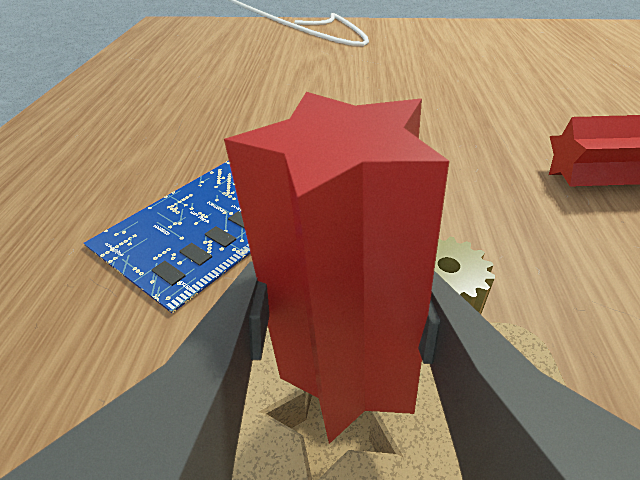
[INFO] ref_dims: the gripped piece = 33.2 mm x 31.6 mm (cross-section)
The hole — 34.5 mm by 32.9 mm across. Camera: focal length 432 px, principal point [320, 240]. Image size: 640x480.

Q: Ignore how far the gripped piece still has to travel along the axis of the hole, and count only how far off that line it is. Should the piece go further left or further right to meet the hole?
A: left
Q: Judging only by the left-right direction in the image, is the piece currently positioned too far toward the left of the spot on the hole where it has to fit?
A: No
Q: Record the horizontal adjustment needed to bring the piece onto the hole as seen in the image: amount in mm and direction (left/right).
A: 3.6 mm left
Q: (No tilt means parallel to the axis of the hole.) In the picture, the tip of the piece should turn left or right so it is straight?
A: left
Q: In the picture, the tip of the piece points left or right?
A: right
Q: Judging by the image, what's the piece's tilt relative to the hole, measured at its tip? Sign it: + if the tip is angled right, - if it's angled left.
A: 3°
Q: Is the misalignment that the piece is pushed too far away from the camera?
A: Yes
